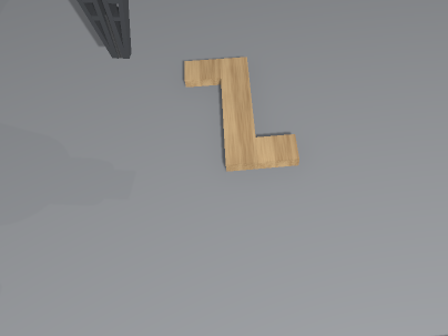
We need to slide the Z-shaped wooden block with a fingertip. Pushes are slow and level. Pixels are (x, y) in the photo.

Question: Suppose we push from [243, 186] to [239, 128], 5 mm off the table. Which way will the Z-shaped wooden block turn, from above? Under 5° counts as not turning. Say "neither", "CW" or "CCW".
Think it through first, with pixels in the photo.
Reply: In the photo, it goes mostly up.
The center of mass is at [237, 109].
The push's line passes through the center of mass.
Pushing up, through the center of mass, slides it with almost no turn.
Answer: neither
